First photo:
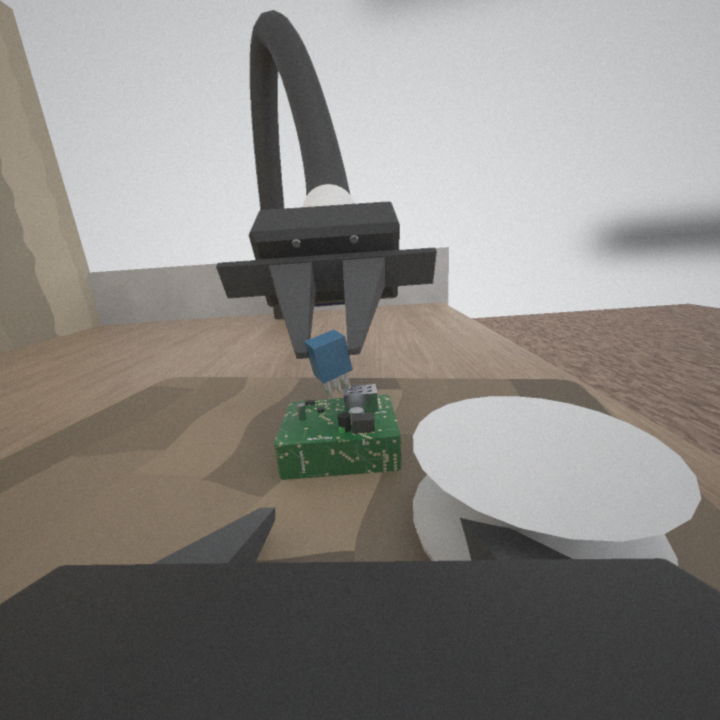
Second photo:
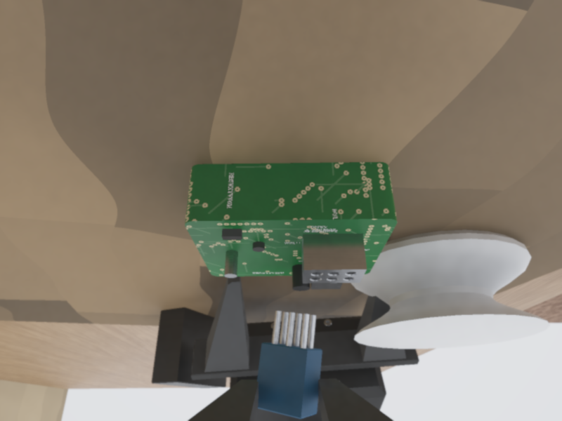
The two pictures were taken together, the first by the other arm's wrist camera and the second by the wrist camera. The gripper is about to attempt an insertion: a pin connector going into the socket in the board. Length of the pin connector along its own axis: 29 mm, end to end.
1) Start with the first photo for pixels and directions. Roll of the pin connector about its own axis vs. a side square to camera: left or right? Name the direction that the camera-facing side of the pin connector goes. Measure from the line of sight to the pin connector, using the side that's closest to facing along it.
right
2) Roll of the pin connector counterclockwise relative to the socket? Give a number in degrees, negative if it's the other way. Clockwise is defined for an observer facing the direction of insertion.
27
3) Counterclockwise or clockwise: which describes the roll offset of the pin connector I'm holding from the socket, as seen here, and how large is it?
Counterclockwise, 27°.
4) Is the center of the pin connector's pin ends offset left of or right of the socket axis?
left
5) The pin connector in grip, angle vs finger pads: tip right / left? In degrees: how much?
7 degrees right
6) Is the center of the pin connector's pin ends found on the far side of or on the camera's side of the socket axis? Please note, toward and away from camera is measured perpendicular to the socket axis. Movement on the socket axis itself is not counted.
camera's side
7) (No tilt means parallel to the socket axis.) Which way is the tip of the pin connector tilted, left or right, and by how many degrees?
Right, 8 degrees
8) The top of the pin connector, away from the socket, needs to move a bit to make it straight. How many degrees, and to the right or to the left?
8° to the right
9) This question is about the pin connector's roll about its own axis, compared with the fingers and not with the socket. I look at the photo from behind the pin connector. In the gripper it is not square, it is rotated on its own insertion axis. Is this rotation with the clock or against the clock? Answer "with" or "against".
against
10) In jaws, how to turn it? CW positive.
+28°
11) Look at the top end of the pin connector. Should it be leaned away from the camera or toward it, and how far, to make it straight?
Away from the camera, 12 degrees
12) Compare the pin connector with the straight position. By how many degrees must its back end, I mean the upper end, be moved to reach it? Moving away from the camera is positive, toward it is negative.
+12°
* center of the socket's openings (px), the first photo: (360, 389)
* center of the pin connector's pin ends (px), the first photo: (337, 390)
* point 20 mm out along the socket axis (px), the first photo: (357, 355)
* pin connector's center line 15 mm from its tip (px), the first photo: (331, 364)
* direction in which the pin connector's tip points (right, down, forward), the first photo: [0.18, 0.86, 0.48]
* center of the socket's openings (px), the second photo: (333, 276)
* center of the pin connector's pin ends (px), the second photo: (295, 313)
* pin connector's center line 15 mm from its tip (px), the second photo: (290, 361)
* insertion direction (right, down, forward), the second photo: [-0.01, -0.88, 0.47]
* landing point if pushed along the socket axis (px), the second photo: (295, 291)
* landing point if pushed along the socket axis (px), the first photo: (339, 403)
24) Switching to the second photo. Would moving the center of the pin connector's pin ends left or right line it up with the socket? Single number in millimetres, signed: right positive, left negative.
12.3
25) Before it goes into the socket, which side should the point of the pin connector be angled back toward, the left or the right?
It should be angled back toward the left.
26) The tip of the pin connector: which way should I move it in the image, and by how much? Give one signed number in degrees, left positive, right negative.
8°
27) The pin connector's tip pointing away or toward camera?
toward
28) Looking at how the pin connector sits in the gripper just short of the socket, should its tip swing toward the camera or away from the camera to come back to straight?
Its tip should swing 11° away from the camera.
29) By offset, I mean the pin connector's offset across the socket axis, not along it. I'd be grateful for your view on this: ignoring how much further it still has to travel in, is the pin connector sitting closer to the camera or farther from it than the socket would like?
farther
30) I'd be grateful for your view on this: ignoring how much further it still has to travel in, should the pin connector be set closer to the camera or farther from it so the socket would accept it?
closer
